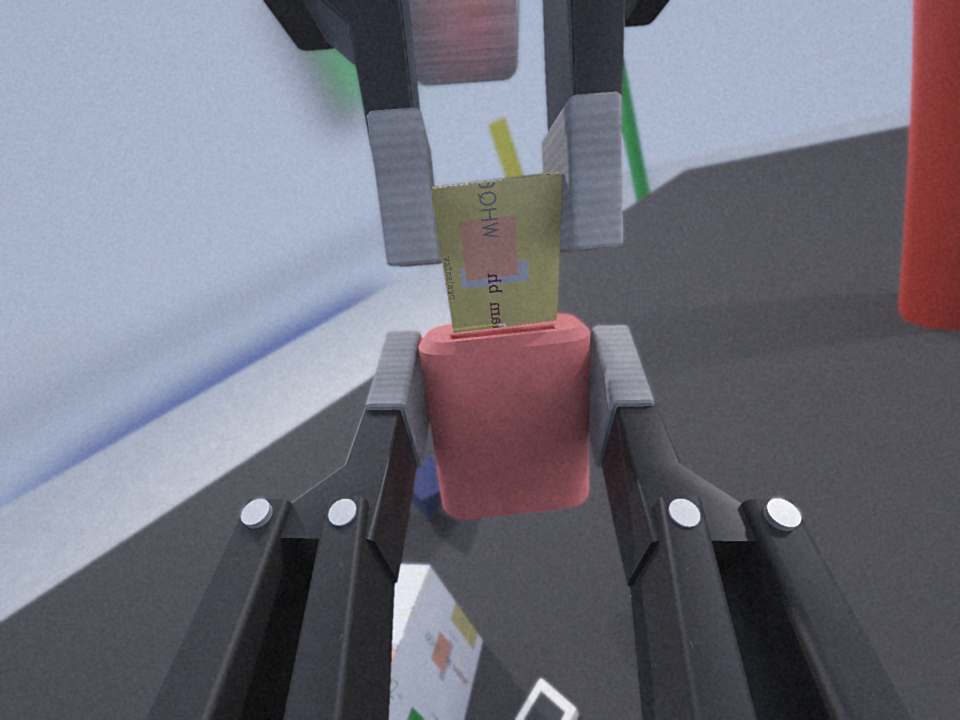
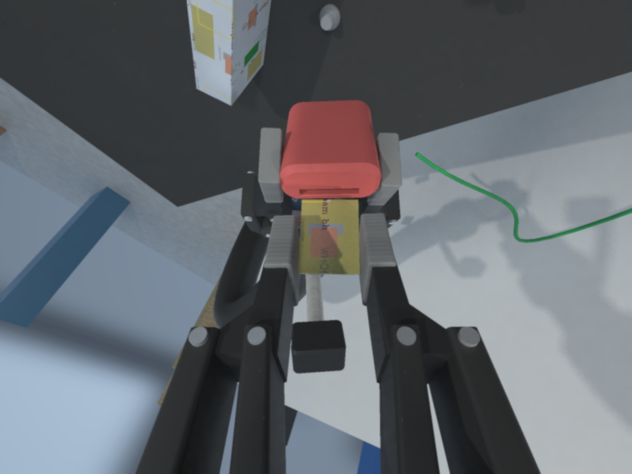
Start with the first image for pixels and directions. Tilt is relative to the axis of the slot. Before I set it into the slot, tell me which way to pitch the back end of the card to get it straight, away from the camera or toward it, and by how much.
Away from the camera by 17°
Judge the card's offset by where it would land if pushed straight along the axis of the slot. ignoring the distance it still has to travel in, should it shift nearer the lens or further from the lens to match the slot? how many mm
further from the lens, 2.5 mm
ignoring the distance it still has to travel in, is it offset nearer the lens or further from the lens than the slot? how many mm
nearer the lens, 2.5 mm
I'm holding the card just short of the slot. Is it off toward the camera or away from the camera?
It's off toward the camera.
